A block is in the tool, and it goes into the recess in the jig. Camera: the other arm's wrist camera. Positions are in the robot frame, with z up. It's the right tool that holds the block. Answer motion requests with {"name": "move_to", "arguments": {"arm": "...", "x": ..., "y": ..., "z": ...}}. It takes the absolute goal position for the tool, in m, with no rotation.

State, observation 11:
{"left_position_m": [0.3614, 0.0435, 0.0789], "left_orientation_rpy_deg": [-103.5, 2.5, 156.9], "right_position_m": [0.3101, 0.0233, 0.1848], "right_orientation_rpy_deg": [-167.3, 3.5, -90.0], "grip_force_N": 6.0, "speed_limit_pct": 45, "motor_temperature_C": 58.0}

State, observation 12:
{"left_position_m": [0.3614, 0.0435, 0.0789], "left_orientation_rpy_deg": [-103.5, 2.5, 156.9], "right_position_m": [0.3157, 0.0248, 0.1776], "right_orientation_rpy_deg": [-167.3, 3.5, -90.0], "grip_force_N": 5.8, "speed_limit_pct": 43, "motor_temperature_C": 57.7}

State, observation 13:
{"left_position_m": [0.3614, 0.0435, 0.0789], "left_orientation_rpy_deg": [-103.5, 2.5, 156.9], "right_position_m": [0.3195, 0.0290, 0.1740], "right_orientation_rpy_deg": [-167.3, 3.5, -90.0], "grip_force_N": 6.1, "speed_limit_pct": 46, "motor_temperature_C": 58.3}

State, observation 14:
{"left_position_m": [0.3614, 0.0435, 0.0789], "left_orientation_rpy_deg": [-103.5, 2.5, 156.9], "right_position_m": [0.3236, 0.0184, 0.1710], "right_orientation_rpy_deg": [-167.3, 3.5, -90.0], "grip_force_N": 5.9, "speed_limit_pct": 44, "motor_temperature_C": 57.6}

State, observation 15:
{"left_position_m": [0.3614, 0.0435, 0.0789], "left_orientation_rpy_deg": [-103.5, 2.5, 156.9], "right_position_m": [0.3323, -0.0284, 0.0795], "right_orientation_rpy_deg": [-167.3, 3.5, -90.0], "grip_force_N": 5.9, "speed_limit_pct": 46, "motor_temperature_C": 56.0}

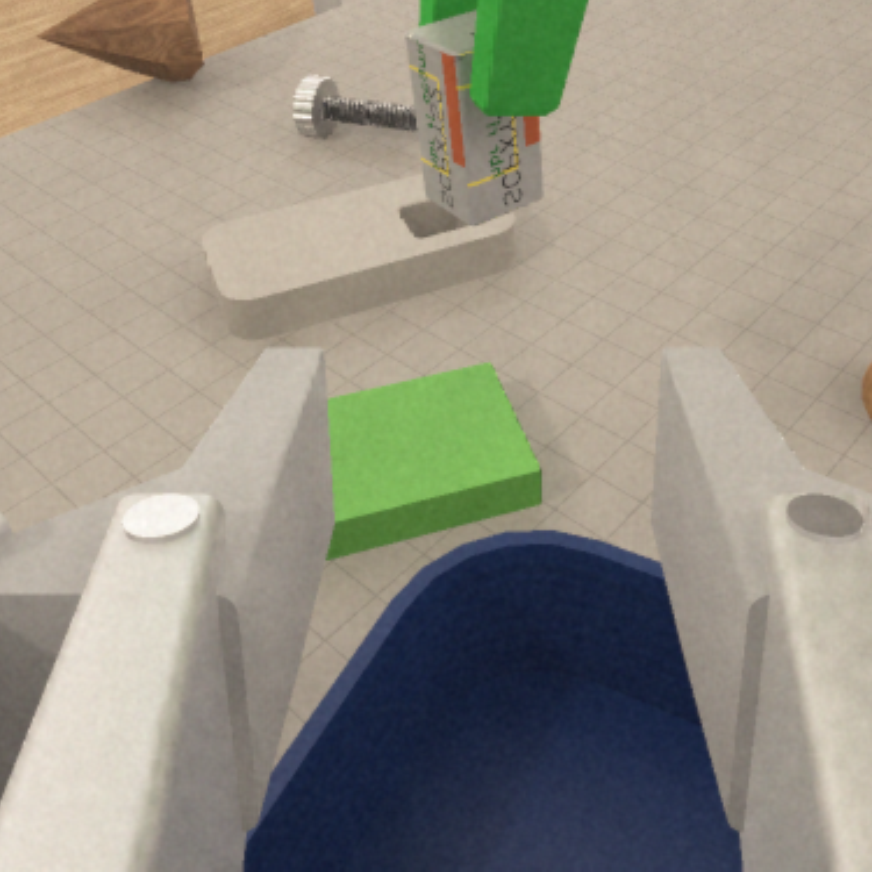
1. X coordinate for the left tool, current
0.3614
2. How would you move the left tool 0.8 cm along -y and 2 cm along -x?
{"name": "move_to", "arguments": {"arm": "left", "x": 0.3414, "y": 0.0355, "z": 0.0789}}
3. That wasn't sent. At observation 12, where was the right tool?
[0.3157, 0.0248, 0.1776]
